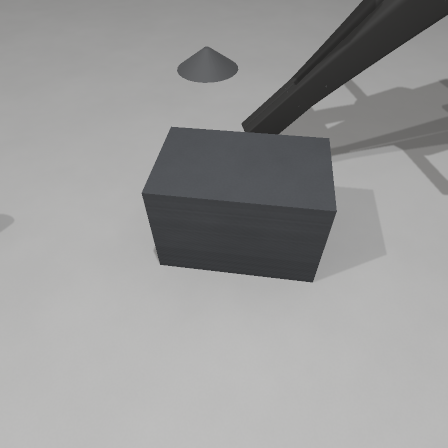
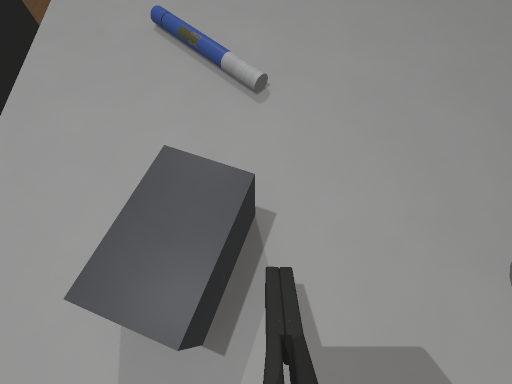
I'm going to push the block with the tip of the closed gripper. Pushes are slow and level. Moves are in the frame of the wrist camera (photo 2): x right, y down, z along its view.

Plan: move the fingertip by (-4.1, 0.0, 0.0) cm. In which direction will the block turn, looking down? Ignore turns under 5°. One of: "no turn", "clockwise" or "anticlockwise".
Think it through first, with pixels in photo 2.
The push goes from (278, 280) to (191, 279).
In photo 2, it goes mostly left.
The center of mass is at (183, 246). Projected to the push's height, it's at (180, 242).
The push's line passes below the center of mass.
Pushing left, below the center of mass, turns it clockwise.
Answer: clockwise

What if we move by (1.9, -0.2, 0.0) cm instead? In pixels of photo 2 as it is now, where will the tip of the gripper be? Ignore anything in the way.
(319, 275)

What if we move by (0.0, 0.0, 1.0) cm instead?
(276, 273)

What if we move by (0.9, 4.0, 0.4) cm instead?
(296, 360)
